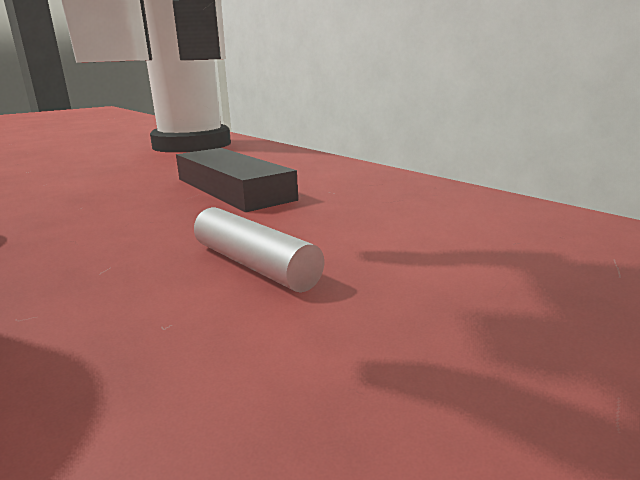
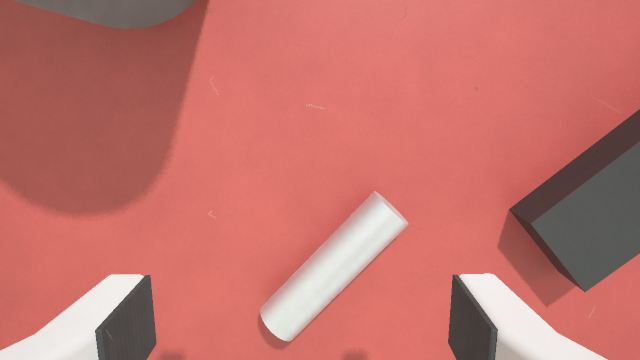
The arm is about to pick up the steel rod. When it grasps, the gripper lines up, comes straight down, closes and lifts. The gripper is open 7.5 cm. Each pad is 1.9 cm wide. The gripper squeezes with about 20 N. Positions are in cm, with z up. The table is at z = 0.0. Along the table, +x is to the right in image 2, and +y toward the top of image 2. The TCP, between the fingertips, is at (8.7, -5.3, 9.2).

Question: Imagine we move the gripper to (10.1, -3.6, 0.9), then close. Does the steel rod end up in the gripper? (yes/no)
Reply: no
